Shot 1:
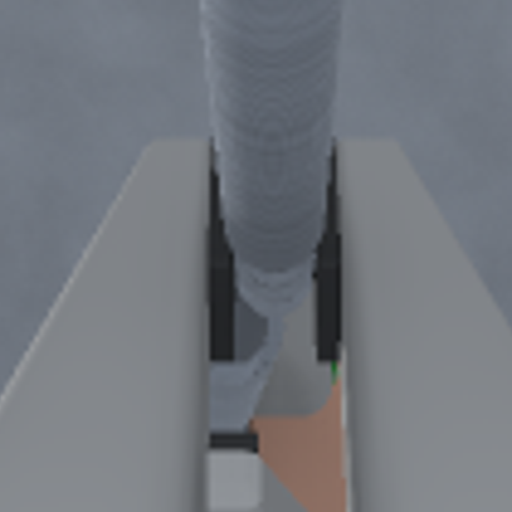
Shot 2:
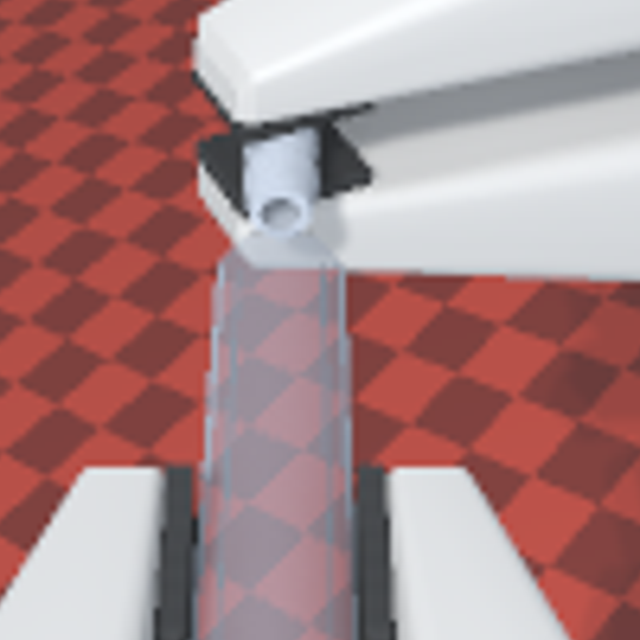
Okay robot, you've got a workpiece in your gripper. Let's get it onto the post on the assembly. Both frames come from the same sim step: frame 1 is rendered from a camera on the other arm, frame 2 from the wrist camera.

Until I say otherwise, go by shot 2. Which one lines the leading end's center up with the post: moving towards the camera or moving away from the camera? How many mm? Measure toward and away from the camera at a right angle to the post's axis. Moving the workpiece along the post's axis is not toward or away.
away, 5.1 mm
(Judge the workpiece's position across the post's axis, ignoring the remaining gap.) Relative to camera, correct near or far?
Far
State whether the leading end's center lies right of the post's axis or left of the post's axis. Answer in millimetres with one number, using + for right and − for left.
+0.1
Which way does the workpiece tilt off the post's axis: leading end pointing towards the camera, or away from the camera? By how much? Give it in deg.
away, 5 degrees
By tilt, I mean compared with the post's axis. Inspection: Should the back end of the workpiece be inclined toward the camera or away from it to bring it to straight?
The back end should be inclined 5° away from the camera.
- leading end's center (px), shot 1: x=232, y=324
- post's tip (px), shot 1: x=274, y=285
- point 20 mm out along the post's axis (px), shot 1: x=274, y=328
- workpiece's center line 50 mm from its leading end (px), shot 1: x=210, y=402
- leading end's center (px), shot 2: x=280, y=282
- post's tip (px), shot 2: x=280, y=214
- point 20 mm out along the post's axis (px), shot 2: x=279, y=344
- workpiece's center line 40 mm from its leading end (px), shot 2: x=275, y=588
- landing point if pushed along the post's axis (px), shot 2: x=281, y=175
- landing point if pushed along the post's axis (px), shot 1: x=228, y=287
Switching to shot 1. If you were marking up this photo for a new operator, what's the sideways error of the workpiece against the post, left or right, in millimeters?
Left, 5.1 mm
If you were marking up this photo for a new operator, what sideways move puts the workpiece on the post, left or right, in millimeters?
Right, 5.1 mm
